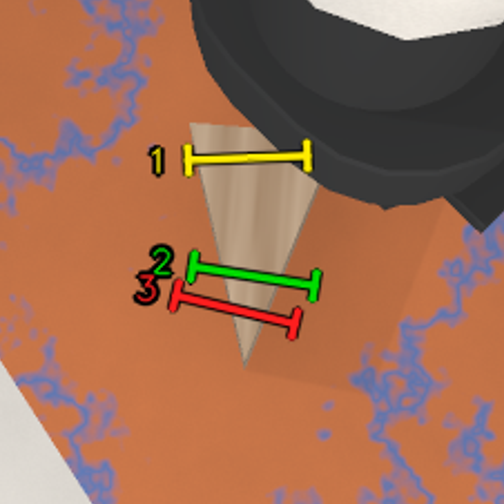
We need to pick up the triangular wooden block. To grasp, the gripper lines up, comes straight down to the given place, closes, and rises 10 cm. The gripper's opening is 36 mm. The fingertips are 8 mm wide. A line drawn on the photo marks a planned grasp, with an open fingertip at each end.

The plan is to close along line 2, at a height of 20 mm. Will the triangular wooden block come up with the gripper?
Yes
